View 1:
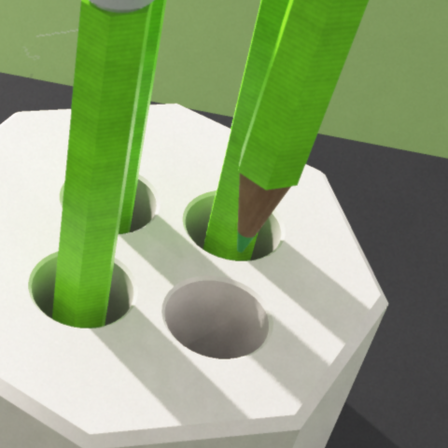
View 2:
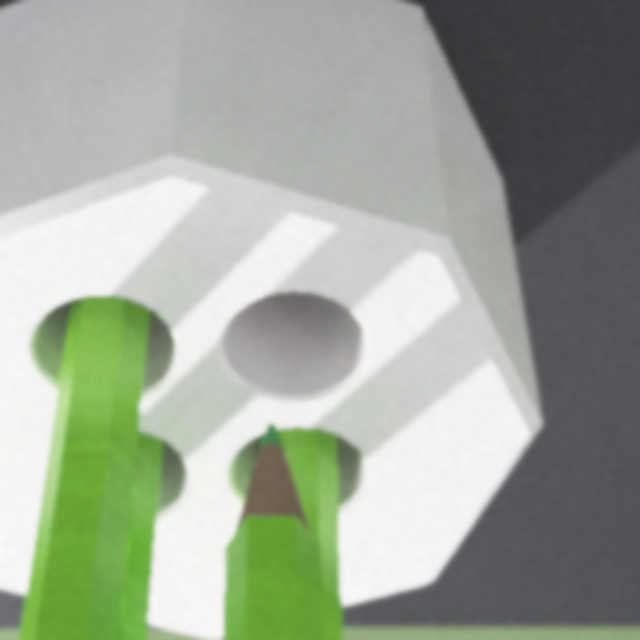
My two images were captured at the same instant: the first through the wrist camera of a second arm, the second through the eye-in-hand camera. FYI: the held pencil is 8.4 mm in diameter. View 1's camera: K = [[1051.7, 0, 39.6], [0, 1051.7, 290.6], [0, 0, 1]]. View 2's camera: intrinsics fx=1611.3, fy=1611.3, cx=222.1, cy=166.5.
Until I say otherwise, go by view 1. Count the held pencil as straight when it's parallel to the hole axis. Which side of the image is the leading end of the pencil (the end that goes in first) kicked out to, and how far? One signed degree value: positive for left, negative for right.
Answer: 3°
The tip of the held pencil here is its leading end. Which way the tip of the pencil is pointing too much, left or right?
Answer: It points too much to the left.
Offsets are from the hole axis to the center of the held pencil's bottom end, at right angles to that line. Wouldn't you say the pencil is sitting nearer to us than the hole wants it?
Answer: No
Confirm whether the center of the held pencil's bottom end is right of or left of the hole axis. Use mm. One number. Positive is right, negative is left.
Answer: 0.7
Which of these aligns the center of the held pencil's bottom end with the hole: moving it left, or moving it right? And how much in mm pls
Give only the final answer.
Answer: 0.7 mm left
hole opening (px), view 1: (217, 316)
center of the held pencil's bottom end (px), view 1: (240, 250)
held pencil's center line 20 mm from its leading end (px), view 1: (280, 134)
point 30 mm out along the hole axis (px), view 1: (262, 148)
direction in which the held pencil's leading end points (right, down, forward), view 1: [-0.10, 0.65, 0.75]
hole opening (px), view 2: (294, 348)
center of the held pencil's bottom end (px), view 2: (271, 425)
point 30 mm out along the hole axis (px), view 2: (295, 595)
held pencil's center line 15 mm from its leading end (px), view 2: (272, 547)
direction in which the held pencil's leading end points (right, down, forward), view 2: [0.02, -0.58, 0.82]
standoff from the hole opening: 11.1 mm
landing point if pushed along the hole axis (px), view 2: (272, 342)
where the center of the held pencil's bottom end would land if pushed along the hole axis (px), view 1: (224, 306)
